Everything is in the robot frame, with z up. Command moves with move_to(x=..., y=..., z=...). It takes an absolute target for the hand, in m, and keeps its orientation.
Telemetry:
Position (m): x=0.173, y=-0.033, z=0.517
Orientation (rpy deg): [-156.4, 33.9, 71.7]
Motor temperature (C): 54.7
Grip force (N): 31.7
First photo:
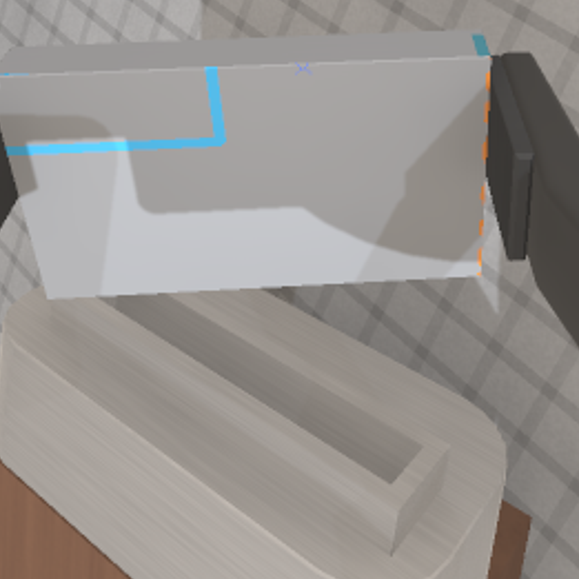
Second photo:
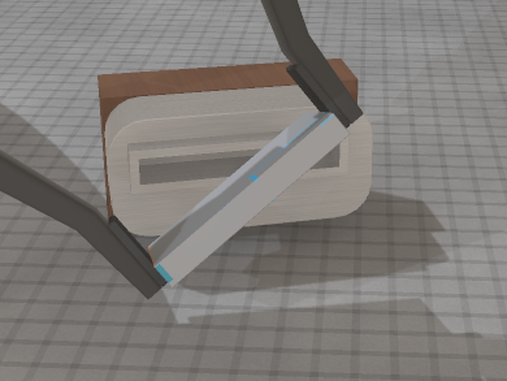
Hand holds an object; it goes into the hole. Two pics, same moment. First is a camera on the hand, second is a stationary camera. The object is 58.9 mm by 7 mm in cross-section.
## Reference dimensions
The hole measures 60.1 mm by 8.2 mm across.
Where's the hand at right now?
x=0.173, y=-0.033, z=0.517
